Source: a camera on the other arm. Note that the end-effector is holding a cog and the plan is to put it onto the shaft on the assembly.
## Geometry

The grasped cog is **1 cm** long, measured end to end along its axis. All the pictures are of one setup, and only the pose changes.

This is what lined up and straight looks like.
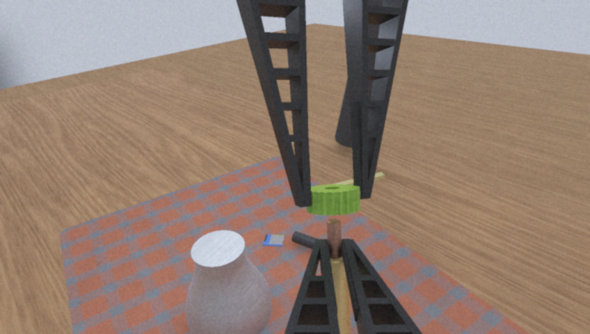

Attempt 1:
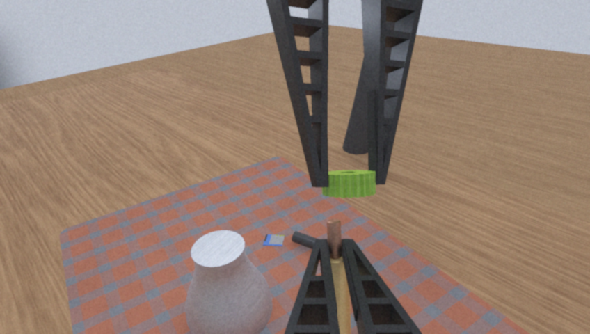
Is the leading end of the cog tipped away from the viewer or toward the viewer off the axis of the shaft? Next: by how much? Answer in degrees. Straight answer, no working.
toward, 1 degree
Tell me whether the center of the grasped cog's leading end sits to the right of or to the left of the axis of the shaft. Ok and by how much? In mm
right, 7.3 mm
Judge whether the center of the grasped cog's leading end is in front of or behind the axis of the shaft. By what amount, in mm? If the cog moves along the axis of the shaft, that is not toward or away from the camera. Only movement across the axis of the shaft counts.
behind, 4.6 mm
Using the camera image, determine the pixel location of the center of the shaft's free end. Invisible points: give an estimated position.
[333, 220]
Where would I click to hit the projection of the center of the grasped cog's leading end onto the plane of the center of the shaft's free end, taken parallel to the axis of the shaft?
[349, 217]

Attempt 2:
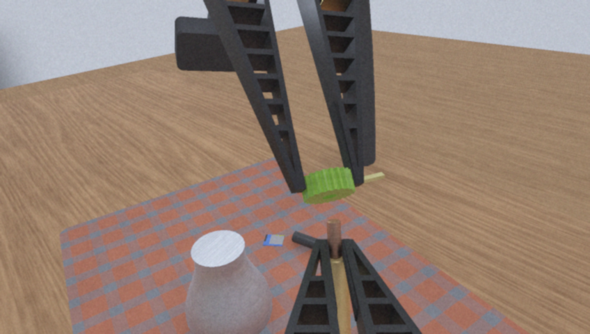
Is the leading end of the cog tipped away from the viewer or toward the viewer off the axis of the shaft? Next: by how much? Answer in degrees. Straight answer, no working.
toward, 23 degrees
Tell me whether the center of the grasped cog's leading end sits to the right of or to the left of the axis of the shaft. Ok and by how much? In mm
left, 1.3 mm
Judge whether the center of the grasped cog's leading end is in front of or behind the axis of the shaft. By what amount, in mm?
behind, 3.2 mm
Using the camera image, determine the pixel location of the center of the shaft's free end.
[333, 220]
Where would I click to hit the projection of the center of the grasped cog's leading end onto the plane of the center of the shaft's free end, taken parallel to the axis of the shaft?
[330, 218]

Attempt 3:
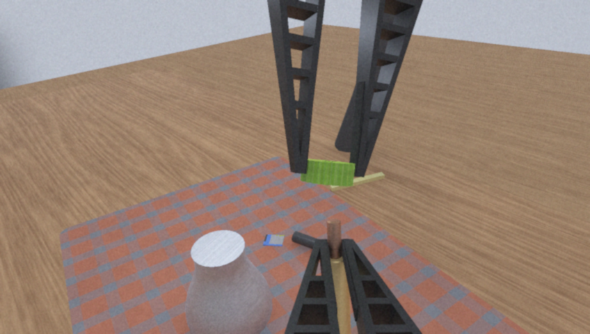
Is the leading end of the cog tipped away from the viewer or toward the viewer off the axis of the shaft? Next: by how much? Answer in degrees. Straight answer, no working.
toward, 3 degrees
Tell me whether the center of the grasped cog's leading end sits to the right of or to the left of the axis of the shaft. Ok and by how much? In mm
left, 2.5 mm
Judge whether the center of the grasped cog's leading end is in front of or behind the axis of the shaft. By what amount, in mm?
behind, 4.8 mm
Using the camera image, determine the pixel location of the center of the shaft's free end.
[333, 220]
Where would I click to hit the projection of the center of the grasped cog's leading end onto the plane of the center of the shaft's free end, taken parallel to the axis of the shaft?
[328, 217]

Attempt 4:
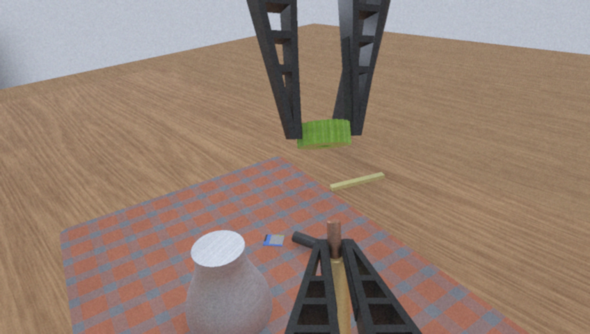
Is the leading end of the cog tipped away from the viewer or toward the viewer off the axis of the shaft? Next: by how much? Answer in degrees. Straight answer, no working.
toward, 9 degrees
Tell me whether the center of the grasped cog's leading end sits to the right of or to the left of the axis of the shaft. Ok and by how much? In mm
left, 2.8 mm
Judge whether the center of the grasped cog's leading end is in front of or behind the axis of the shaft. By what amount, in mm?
behind, 1.8 mm
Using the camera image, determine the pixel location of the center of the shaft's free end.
[333, 220]
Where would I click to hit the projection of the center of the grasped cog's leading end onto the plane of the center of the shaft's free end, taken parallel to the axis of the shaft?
[327, 219]

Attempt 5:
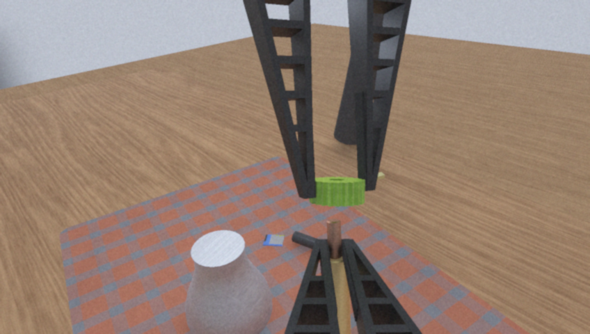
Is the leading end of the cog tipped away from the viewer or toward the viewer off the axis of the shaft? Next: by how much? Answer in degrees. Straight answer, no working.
toward, 1 degree
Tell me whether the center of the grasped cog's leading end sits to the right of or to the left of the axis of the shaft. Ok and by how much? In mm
right, 1.7 mm
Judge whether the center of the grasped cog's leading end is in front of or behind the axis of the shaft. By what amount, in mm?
in front, 2.7 mm
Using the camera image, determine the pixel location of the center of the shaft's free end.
[333, 220]
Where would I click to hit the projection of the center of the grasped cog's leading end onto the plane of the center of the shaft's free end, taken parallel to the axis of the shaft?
[337, 221]

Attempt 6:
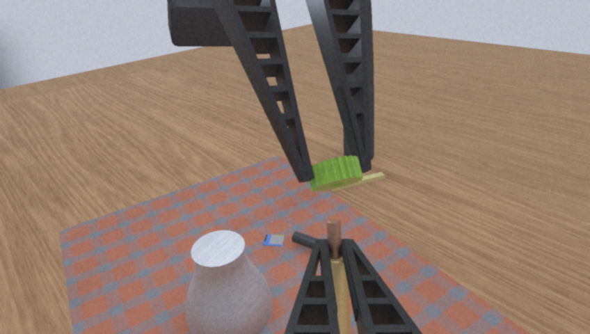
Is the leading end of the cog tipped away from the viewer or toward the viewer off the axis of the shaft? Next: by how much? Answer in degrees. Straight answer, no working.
toward, 17 degrees
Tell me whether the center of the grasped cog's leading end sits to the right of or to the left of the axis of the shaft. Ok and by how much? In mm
right, 2.3 mm
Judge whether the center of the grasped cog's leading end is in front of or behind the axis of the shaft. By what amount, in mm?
behind, 3.7 mm
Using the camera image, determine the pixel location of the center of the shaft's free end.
[333, 220]
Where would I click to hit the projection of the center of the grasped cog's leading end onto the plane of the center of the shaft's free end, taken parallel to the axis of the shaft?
[338, 218]

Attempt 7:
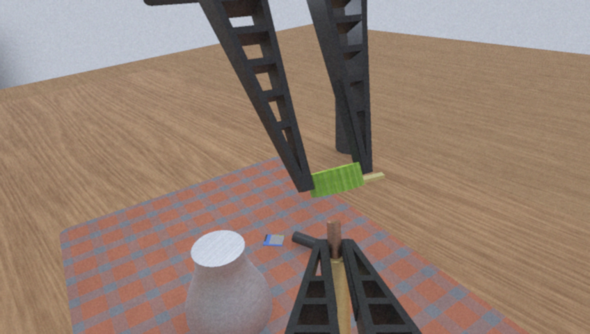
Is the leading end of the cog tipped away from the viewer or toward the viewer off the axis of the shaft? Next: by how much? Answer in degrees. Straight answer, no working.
toward, 4 degrees
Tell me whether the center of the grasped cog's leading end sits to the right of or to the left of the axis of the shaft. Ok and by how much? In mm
right, 2.4 mm
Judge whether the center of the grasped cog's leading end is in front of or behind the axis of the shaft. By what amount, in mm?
in front, 1.9 mm
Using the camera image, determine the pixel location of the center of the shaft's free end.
[333, 220]
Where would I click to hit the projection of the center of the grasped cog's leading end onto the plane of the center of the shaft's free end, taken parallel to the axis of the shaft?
[339, 221]
